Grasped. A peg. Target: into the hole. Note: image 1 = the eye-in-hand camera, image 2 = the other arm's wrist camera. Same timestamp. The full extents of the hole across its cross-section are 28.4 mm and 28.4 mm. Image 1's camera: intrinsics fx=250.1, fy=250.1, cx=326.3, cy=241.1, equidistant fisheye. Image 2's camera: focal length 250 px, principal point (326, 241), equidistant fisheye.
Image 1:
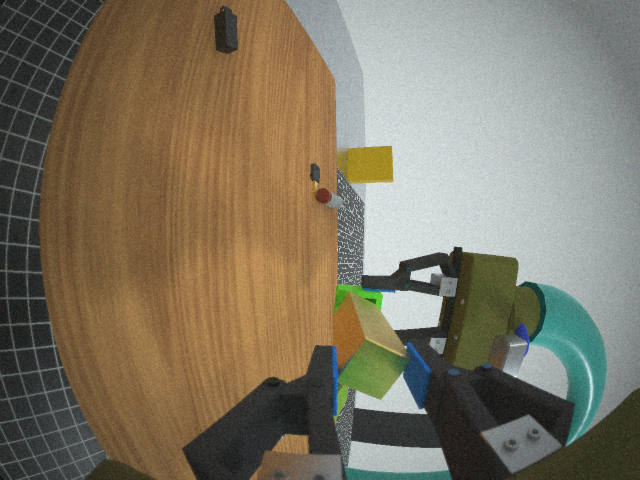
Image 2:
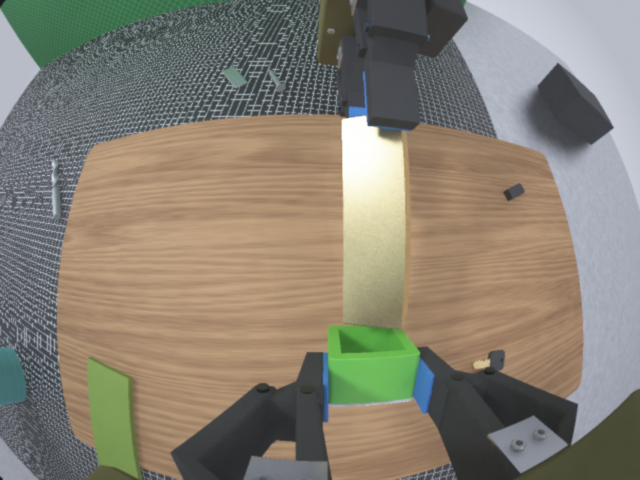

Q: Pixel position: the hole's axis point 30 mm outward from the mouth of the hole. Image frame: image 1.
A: (362, 325)
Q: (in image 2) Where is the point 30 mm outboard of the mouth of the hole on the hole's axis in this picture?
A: (371, 277)
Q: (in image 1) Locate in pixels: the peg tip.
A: (354, 311)
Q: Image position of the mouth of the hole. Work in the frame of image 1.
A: (357, 313)
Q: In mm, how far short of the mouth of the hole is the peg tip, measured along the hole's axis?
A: 9.2 mm
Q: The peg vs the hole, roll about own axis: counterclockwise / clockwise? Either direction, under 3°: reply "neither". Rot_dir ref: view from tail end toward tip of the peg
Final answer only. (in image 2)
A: Clockwise
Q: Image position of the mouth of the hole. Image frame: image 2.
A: (369, 338)
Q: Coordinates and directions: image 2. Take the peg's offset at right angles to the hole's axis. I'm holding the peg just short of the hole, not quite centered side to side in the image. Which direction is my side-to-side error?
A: Rightward.
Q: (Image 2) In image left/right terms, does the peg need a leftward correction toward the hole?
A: Yes
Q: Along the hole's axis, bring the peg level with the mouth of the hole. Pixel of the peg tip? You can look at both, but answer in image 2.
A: (376, 335)
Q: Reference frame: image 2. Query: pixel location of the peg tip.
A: (377, 318)
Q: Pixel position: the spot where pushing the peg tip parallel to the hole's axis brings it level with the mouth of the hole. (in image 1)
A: (353, 308)
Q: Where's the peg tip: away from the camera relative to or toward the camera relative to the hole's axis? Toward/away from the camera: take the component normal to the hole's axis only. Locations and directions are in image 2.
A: Away
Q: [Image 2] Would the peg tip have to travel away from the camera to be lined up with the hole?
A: No
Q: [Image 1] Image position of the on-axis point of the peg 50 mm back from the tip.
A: (362, 335)
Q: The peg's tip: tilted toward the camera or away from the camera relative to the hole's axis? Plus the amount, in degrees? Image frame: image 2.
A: 0°
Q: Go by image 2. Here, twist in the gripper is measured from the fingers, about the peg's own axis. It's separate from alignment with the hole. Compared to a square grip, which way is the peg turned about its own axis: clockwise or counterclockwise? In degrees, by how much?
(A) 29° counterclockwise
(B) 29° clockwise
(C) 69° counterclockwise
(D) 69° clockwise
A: B
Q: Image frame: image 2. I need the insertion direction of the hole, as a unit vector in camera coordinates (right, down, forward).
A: [0.00, 1.00, 0.03]
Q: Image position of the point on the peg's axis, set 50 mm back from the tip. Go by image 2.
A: (379, 213)
